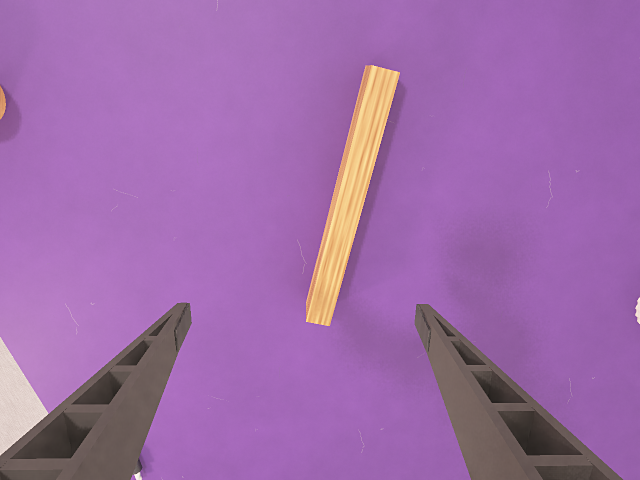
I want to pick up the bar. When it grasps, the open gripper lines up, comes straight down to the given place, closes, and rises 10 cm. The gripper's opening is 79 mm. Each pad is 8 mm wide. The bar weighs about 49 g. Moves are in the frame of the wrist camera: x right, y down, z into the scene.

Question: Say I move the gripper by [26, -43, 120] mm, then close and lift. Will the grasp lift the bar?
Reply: No.

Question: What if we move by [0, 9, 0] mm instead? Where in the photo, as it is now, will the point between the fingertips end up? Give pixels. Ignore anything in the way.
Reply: [304, 339]

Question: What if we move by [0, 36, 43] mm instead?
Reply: [307, 377]

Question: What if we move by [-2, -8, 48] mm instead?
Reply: [303, 278]

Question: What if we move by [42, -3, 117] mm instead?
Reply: [379, 278]

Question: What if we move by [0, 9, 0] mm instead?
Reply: [304, 337]

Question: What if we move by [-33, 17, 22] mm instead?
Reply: [223, 346]

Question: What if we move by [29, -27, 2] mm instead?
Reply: [386, 236]

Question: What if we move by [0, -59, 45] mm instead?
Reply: [307, 166]
